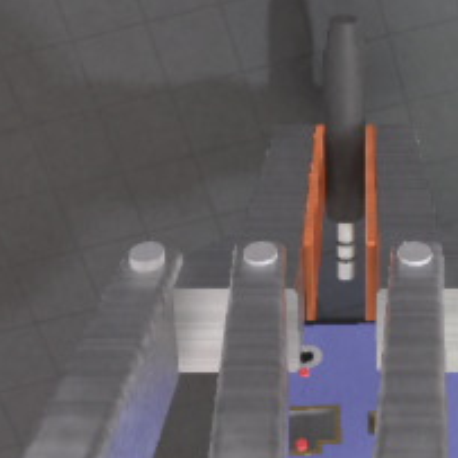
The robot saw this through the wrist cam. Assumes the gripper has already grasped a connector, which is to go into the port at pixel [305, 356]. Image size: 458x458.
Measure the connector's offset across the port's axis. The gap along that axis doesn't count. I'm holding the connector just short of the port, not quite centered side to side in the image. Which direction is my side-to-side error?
Rightward.

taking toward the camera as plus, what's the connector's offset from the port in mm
+7 mm

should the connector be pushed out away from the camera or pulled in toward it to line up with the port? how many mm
pushed out away from the camera, 7 mm

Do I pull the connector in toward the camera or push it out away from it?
Push it out away from the camera, 7 mm.
